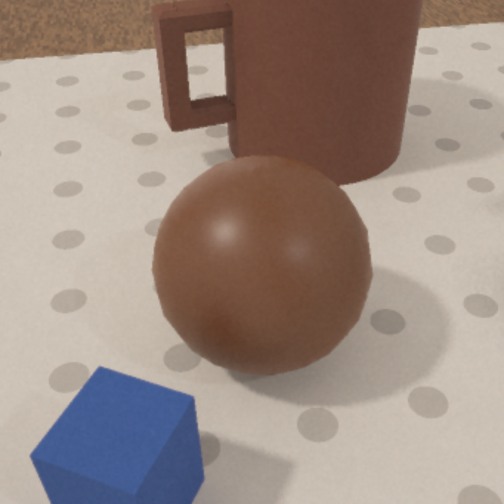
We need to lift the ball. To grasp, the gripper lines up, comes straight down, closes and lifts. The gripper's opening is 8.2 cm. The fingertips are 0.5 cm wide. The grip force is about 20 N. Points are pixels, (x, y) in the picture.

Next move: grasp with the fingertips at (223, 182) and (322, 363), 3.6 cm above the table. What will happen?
It's held firmly, and lifts cleanly.
